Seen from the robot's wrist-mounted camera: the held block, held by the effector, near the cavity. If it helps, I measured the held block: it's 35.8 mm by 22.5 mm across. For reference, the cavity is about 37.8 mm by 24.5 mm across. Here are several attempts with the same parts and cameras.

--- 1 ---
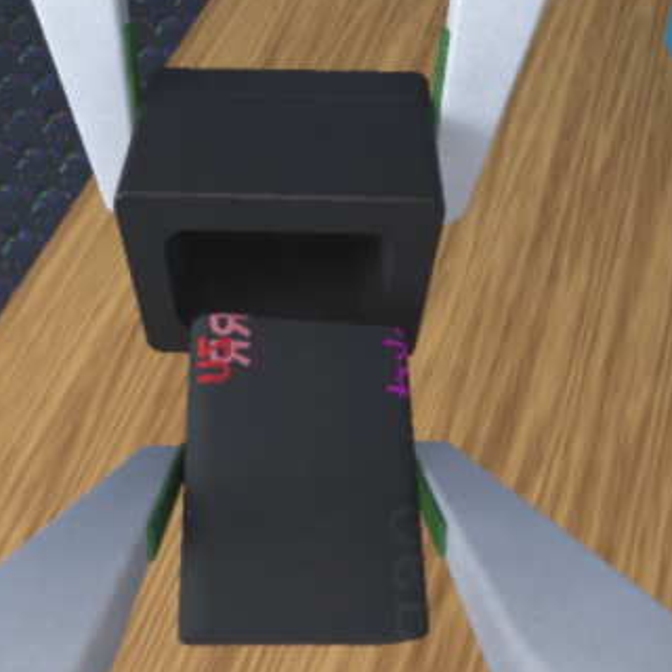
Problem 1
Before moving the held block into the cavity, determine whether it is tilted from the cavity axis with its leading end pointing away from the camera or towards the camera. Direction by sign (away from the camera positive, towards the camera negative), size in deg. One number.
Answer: -14

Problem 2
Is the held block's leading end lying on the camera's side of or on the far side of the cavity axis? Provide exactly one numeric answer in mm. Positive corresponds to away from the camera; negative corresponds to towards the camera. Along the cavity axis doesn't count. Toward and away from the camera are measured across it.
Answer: +7.7

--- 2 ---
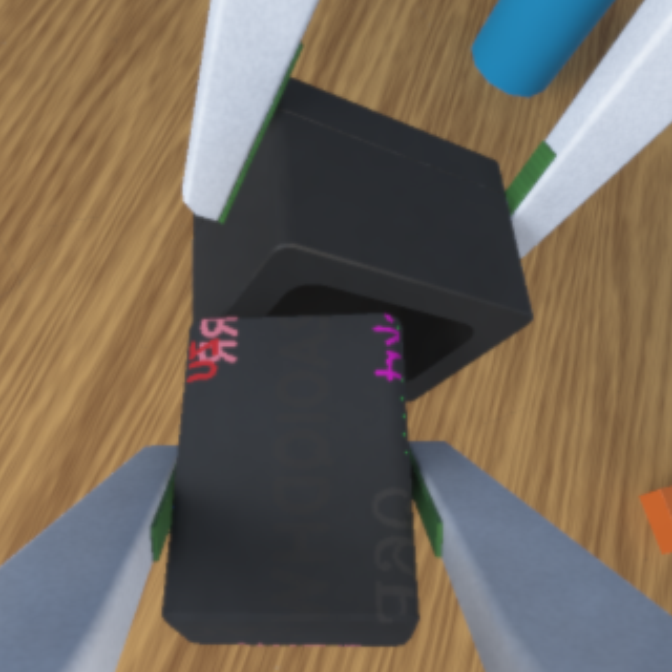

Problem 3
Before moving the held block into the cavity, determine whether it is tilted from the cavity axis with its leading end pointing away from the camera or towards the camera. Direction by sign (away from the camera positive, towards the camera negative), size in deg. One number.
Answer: +2

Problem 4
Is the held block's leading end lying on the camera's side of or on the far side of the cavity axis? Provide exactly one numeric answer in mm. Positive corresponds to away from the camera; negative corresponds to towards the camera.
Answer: -1.7

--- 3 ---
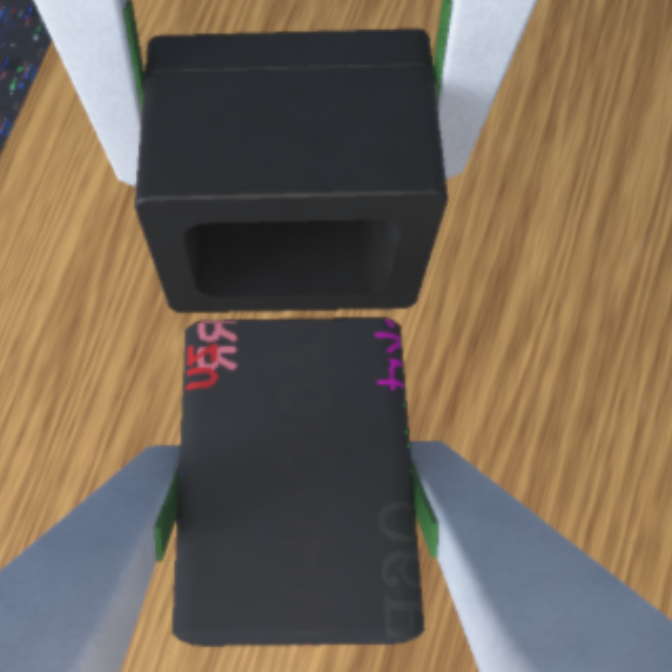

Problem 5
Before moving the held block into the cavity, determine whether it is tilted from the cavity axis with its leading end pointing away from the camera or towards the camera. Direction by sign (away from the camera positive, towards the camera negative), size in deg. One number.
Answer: 0

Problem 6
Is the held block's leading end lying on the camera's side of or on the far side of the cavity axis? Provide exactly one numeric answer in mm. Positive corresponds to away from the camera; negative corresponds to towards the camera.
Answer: 0.0

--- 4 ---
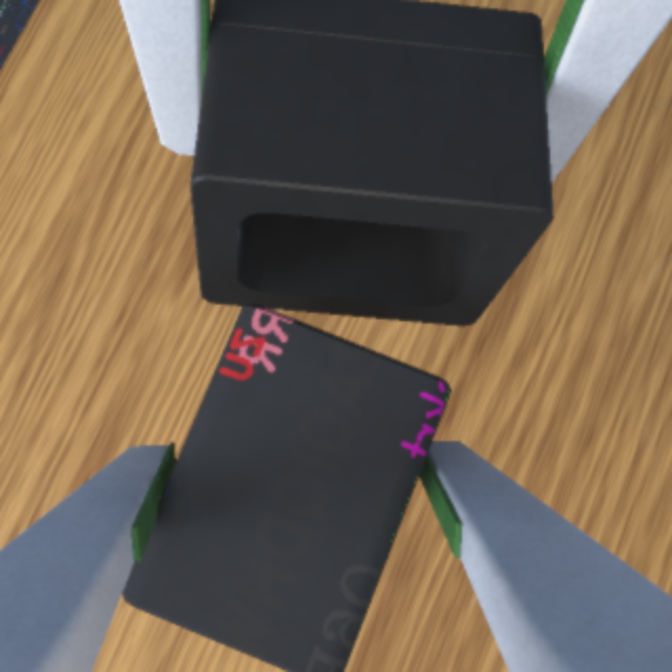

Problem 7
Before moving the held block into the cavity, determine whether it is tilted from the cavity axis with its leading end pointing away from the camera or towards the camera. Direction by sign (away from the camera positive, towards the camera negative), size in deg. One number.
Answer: -10

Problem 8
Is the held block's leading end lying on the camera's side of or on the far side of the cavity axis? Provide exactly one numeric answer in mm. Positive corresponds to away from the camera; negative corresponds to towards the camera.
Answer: +9.4

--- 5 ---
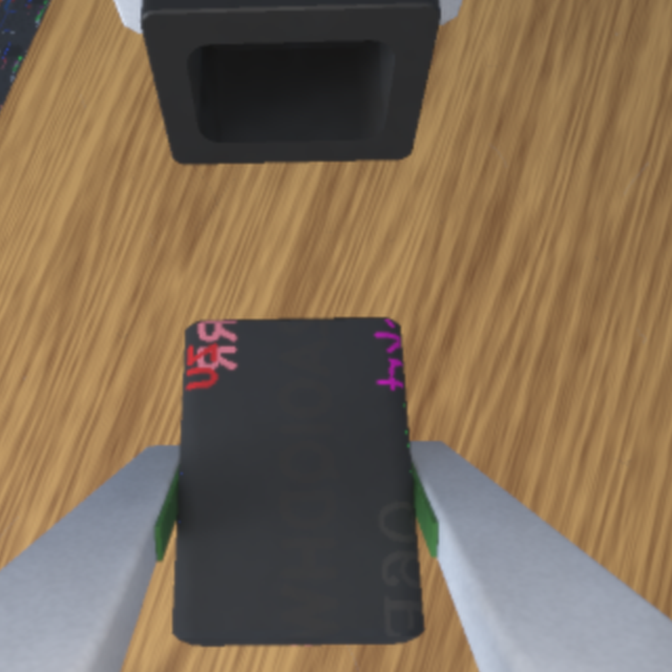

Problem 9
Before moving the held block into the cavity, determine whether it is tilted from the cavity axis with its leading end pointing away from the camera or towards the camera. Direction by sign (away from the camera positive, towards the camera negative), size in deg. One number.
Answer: 0

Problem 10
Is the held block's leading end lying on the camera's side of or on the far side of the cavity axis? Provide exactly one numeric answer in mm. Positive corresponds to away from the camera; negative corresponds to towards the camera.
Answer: +7.2

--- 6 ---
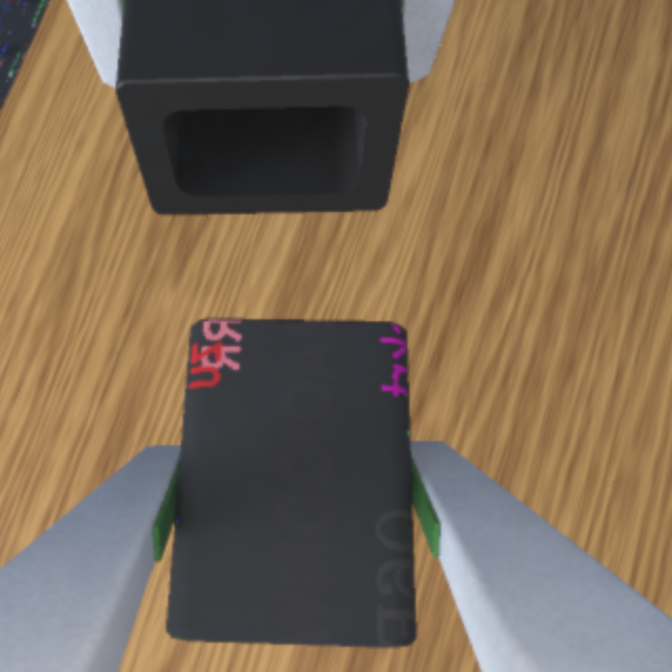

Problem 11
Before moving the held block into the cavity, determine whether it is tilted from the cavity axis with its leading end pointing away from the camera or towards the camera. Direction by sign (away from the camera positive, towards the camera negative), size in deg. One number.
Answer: -1

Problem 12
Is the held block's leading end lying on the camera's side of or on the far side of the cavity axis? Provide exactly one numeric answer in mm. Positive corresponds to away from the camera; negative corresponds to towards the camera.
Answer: +0.1

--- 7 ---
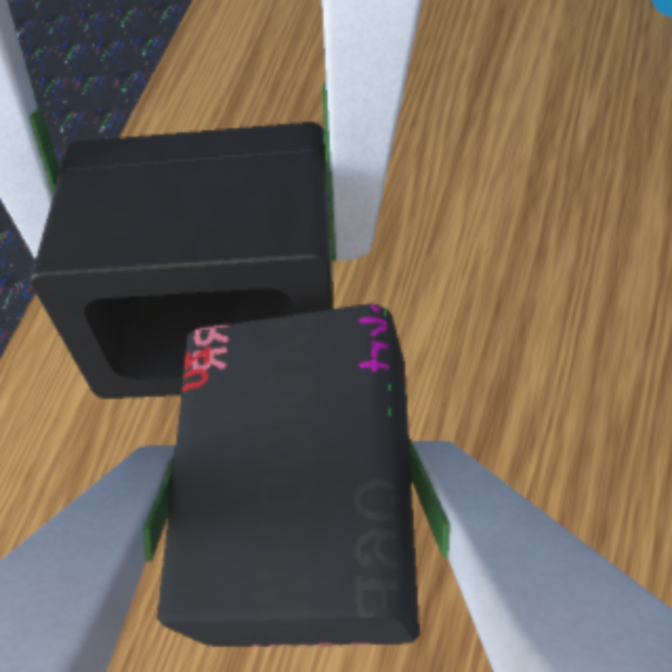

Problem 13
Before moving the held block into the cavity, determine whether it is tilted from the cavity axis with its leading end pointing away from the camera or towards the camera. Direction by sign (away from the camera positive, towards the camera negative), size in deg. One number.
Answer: -6

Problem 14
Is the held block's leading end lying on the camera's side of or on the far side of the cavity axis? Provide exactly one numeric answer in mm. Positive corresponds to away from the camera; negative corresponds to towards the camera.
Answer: -5.1

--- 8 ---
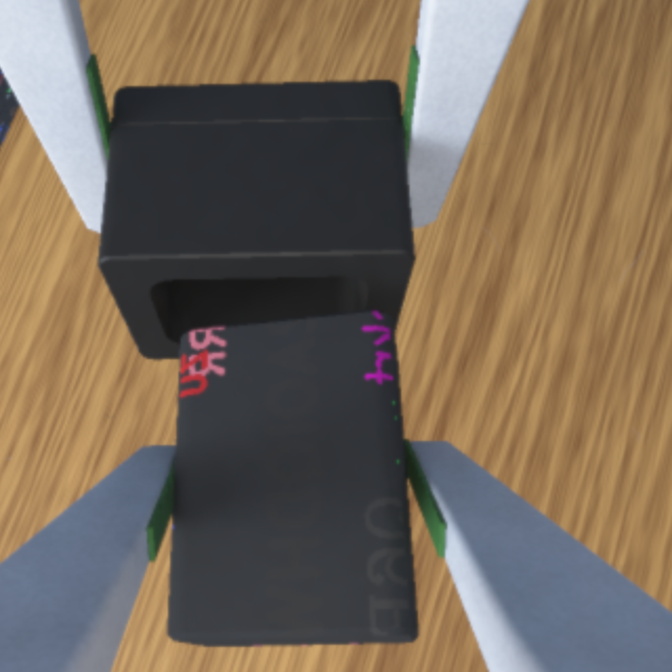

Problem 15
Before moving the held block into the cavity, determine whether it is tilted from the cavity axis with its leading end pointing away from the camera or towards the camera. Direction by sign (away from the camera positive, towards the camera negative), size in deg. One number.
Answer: 0

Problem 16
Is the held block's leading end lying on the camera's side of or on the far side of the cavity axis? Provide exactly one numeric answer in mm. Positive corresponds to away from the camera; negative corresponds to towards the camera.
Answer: -2.1
